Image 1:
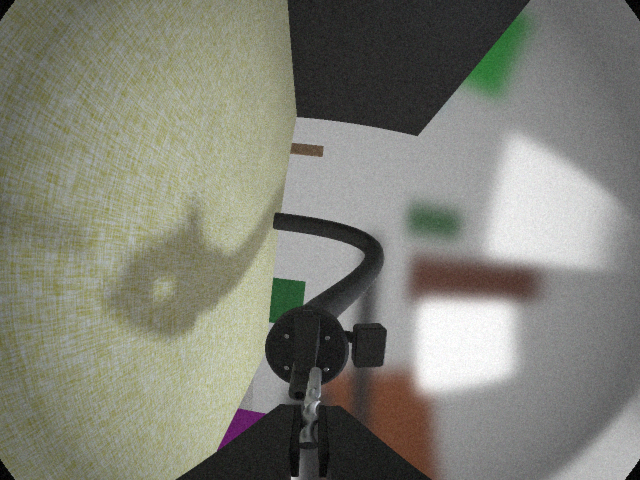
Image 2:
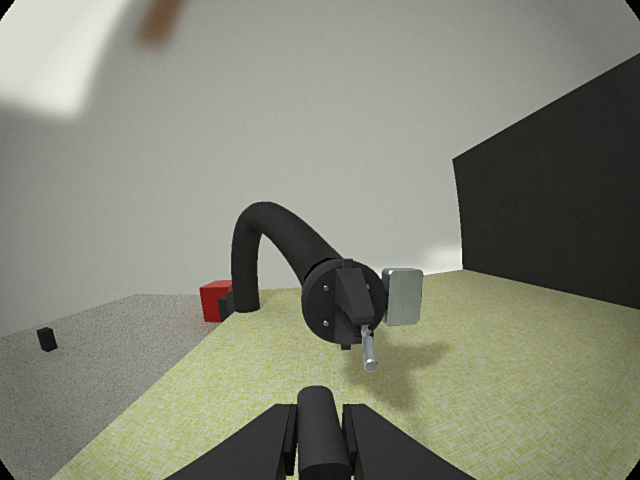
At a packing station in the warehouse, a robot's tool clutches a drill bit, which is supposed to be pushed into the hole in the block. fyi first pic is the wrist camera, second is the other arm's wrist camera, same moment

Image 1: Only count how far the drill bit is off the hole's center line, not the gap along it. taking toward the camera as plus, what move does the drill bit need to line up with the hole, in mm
-27 mm
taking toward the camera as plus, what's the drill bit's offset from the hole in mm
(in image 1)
+27 mm
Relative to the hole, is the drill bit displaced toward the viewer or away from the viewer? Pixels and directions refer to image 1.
Toward the viewer
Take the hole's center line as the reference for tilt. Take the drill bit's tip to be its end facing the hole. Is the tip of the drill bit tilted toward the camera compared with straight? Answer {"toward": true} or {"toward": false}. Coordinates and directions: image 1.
{"toward": false}
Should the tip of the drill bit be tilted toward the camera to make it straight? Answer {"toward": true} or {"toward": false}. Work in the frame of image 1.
{"toward": true}
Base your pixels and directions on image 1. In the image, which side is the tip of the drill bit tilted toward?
Right
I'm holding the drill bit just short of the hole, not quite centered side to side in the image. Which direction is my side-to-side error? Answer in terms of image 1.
Rightward.
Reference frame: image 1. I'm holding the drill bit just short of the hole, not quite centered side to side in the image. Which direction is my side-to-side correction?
Leftward.
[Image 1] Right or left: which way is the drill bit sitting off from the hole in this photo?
right
